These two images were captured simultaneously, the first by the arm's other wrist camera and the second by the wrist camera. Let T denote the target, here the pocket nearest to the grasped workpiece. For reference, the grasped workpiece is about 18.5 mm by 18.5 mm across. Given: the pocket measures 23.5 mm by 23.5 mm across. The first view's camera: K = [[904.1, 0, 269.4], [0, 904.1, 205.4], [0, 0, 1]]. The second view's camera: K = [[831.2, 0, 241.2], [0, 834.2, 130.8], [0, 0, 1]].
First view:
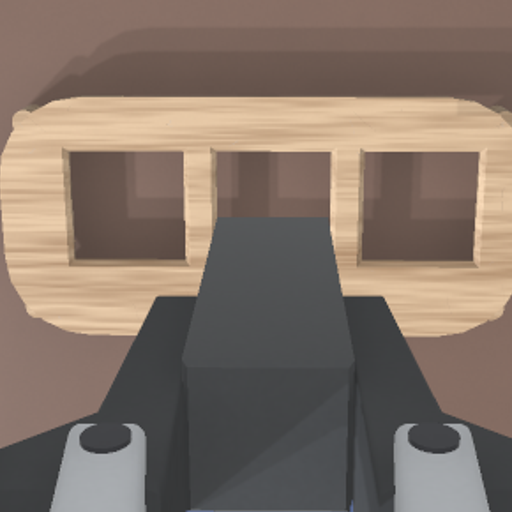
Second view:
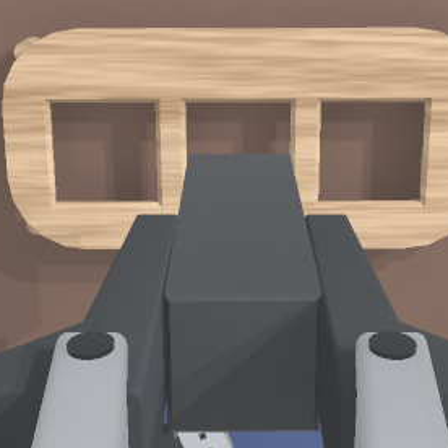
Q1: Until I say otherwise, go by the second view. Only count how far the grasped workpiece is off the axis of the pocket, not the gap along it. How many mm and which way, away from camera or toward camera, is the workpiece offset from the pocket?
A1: 1.3 mm toward the camera.
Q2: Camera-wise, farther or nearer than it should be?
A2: Nearer
